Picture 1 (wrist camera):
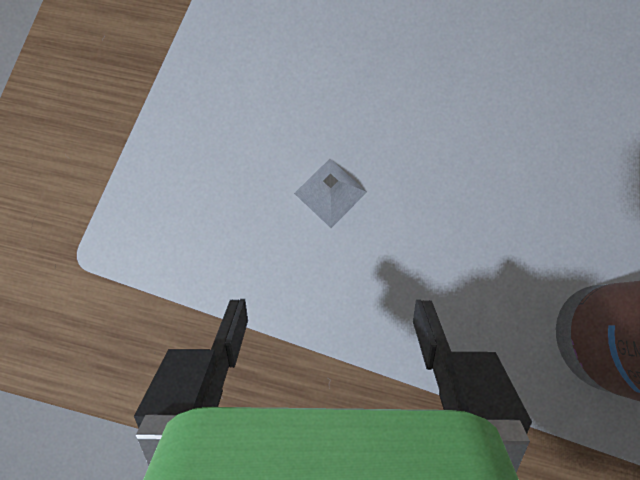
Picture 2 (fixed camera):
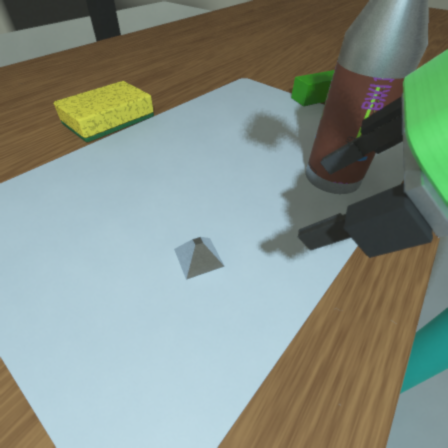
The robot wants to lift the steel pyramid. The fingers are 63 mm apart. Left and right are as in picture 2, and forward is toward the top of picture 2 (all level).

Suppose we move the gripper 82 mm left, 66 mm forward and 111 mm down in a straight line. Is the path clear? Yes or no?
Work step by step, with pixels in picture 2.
Path of the gripper's tip: (316, 198) to (192, 235)
Height above the table: 101 mm to -11 mm
After 118 mm, a finger hits the steel pyramid at (192, 253).
Answer: No
